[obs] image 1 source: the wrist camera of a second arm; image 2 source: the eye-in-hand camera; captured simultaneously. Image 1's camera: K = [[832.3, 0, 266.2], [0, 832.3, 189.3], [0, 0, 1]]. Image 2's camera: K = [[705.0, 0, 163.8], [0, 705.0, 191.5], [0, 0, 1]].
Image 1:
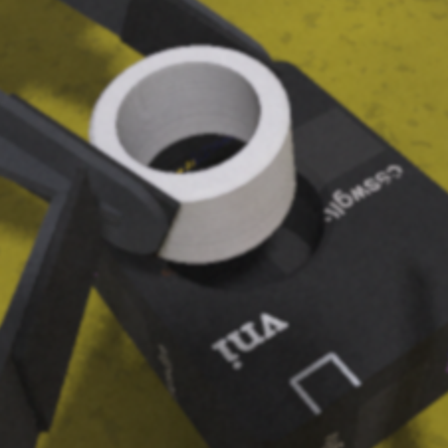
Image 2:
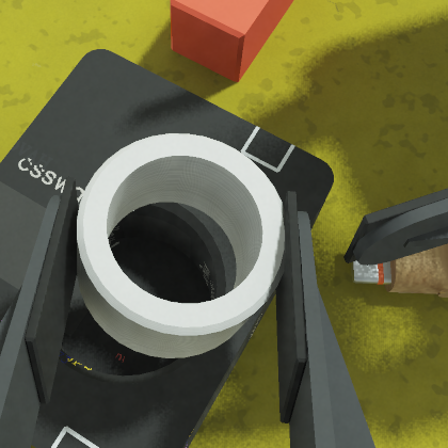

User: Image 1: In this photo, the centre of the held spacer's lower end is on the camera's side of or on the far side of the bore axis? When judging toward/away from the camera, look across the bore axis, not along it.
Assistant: camera's side

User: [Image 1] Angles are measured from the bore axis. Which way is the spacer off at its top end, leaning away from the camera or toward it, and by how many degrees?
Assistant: Toward the camera, 7°

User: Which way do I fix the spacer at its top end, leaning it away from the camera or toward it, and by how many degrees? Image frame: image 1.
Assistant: Away from the camera, 7°

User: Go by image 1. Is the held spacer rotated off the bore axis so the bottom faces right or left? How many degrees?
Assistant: right, 4°

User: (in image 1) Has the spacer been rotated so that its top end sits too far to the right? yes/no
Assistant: no

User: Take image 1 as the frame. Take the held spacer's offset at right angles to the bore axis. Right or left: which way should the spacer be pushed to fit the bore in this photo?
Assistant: It should be pushed to the right.

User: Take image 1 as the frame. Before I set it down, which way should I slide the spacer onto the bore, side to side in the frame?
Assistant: Right

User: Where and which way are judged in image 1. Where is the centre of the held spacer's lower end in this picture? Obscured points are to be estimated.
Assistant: [204, 184]

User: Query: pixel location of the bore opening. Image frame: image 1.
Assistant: [236, 212]

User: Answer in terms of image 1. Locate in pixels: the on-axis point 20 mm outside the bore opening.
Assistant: [232, 150]

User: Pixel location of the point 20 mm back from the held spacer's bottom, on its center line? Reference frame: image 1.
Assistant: [189, 122]

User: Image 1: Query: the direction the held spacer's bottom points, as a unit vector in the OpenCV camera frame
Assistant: [0.08, 0.58, 0.81]

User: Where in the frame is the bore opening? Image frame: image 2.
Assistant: [126, 282]

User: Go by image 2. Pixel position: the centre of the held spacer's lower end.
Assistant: [169, 264]

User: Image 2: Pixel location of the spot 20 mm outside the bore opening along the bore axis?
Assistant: [119, 254]

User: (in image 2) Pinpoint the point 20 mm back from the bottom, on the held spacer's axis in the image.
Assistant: [183, 230]

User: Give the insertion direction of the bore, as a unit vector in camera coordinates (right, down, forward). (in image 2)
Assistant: [0.02, 0.40, 0.92]

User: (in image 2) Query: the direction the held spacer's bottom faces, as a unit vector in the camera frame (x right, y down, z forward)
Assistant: [-0.11, 0.39, 0.91]

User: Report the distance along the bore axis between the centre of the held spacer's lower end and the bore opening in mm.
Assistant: 19.0 mm

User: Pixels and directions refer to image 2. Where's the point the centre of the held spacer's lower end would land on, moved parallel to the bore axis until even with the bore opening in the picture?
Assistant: [171, 289]

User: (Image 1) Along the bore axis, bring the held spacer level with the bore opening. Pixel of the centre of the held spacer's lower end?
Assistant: [210, 242]

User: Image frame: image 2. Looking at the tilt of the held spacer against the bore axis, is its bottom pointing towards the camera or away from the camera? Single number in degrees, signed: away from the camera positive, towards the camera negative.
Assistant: 1

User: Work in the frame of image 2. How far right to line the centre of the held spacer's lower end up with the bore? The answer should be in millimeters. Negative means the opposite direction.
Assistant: -9.7

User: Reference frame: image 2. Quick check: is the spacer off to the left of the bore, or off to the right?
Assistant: It's off to the right.
